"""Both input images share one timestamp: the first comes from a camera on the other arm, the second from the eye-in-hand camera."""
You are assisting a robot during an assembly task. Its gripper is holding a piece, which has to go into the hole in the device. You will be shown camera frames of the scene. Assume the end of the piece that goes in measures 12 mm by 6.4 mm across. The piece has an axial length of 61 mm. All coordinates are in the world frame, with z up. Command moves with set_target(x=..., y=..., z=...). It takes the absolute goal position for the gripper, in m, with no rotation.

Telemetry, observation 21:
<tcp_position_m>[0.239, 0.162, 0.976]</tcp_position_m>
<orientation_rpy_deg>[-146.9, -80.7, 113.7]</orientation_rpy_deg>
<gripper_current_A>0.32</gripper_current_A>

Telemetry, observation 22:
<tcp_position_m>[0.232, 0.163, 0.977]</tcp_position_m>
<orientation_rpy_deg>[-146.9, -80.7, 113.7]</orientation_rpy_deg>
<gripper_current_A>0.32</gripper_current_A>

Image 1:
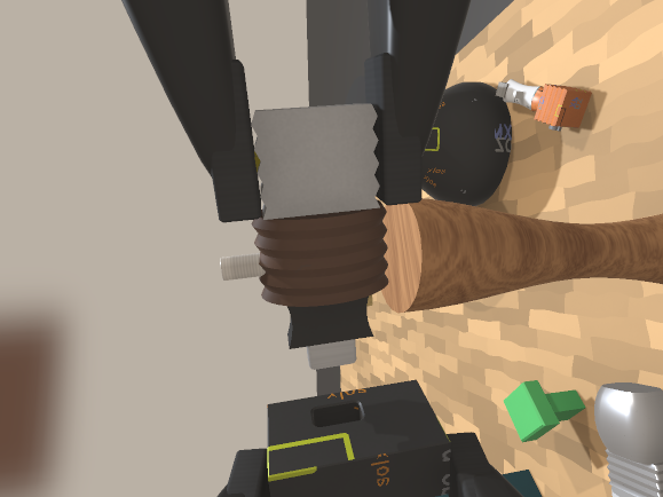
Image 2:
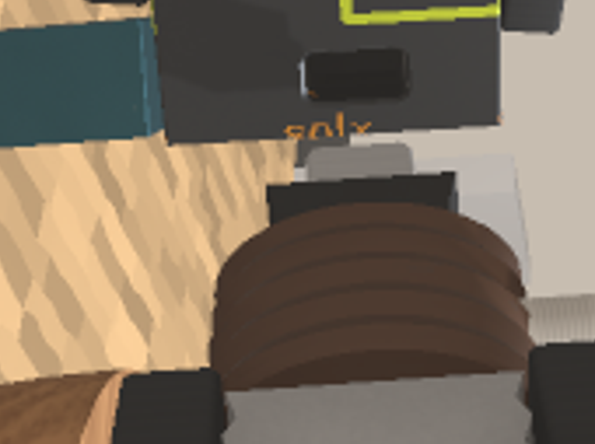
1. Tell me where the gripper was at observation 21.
[0.239, 0.162, 0.976]

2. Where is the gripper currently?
[0.232, 0.163, 0.977]

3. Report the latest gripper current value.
0.32 A
